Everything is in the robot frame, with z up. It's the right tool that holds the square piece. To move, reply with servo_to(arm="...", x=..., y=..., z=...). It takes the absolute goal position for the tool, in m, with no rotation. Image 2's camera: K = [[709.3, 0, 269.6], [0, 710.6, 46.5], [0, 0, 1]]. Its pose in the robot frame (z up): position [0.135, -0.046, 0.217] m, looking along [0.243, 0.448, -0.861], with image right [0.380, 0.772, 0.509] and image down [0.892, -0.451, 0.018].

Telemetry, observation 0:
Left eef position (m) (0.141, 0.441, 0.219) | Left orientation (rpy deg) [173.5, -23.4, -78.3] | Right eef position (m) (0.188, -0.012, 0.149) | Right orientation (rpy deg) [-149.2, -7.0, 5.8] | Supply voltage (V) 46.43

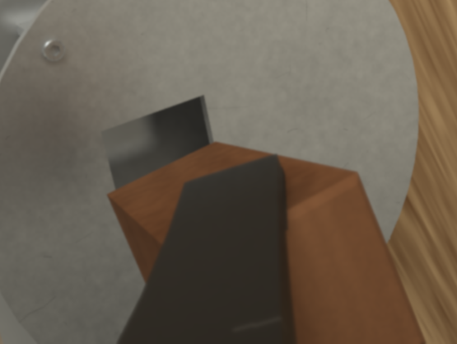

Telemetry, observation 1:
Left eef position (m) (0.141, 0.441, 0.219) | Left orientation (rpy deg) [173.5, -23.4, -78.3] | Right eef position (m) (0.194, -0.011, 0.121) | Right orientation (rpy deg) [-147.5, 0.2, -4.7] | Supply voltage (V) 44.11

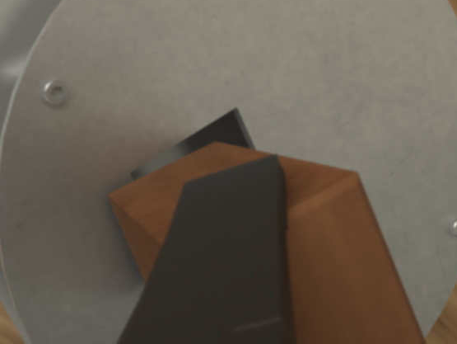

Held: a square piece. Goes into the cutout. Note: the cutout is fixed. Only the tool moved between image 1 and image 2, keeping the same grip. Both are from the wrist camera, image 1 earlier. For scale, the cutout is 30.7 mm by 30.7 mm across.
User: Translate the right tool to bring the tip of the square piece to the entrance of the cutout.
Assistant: servo_to(arm="right", x=0.194, y=-0.001, z=0.117)
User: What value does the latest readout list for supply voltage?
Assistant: 44.11 V
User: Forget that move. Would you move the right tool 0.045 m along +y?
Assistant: servo_to(arm="right", x=0.194, y=0.034, z=0.121)
